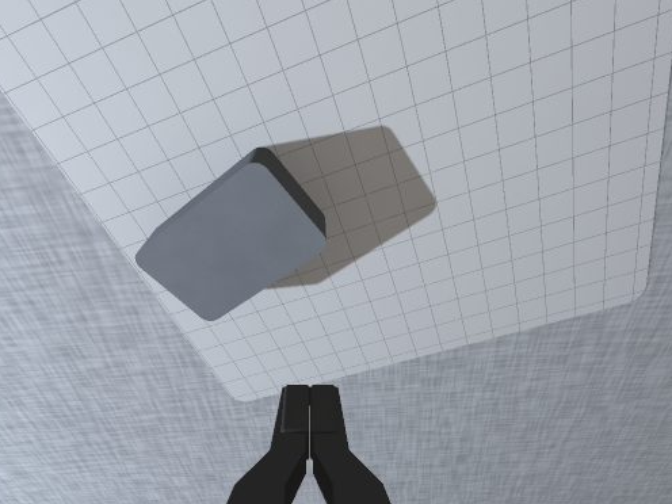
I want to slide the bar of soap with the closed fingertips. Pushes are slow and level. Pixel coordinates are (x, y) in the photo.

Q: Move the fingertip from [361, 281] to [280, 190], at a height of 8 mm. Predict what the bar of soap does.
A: It slides, and turns counterclockwise by about 40° (seen from above).
